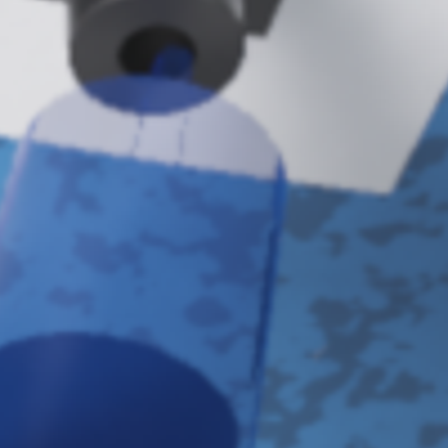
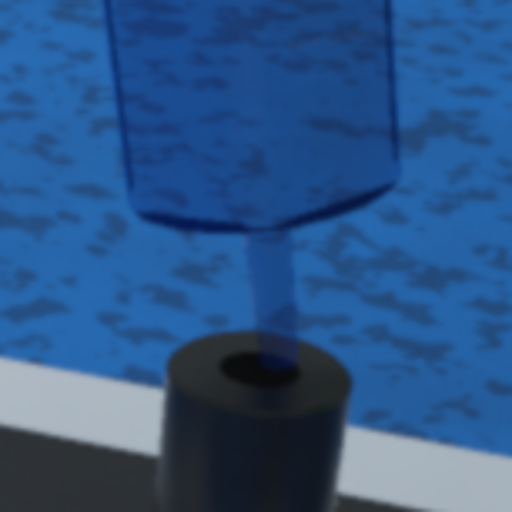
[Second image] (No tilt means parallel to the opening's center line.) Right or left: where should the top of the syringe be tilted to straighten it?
right

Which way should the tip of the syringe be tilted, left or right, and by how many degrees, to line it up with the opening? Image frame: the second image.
Left, 11 degrees

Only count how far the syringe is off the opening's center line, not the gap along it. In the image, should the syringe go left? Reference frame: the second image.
Yes
